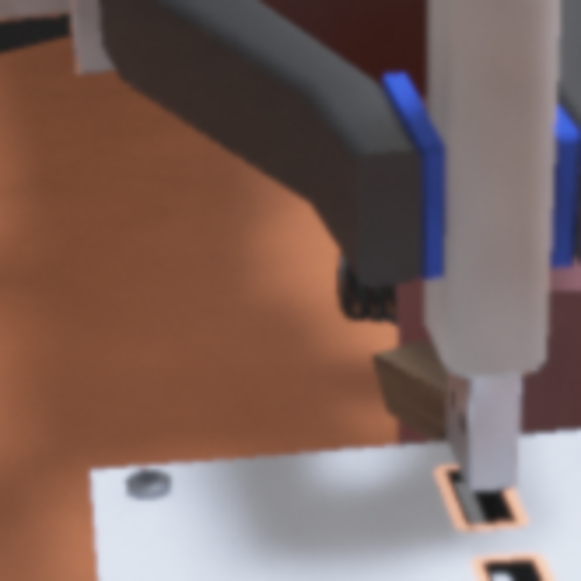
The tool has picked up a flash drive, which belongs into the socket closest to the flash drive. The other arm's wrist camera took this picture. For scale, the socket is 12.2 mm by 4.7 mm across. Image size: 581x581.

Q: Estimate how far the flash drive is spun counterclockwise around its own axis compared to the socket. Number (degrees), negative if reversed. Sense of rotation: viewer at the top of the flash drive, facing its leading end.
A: 0

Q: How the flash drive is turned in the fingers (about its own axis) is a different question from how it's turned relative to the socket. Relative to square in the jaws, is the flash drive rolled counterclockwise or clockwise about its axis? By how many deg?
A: 0°

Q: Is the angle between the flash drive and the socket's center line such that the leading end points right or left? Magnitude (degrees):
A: 0°

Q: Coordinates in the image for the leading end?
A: (480, 464)

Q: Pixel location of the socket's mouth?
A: (480, 496)

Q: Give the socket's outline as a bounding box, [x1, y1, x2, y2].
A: [444, 466, 518, 527]

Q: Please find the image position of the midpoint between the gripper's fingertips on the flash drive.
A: (499, 209)

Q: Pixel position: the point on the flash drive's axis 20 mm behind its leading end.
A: (486, 261)

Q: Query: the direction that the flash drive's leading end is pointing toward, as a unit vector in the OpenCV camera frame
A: [0.10, 0.86, 0.51]

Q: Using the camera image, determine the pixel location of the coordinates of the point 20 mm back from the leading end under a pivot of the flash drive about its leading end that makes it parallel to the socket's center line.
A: (486, 261)
